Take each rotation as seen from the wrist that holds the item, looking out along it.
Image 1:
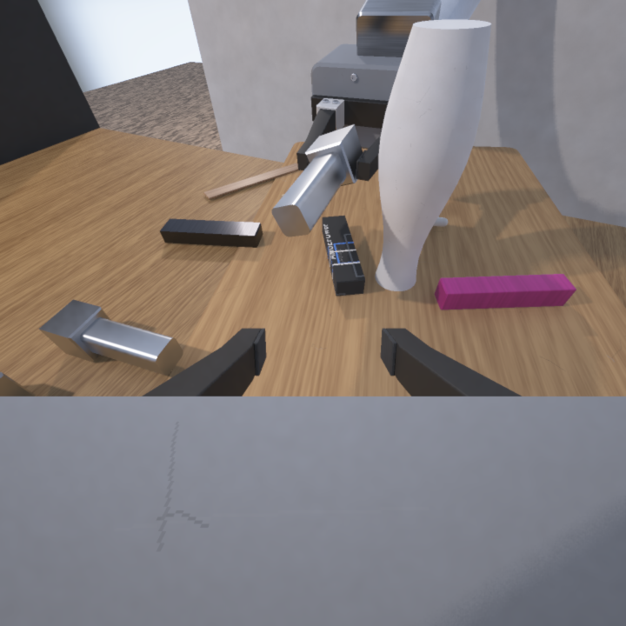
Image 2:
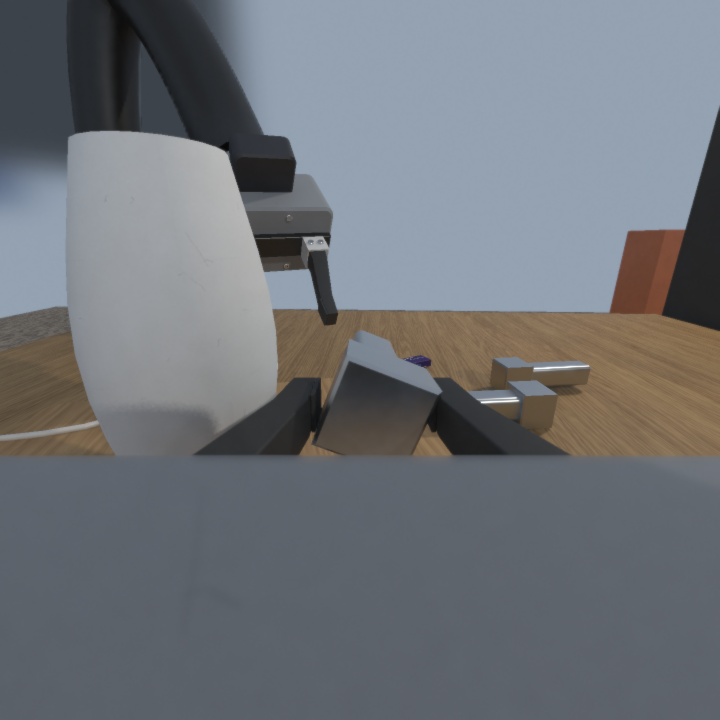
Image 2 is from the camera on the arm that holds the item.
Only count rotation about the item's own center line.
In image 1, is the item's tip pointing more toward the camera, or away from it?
Toward
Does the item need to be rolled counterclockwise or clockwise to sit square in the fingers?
Counterclockwise
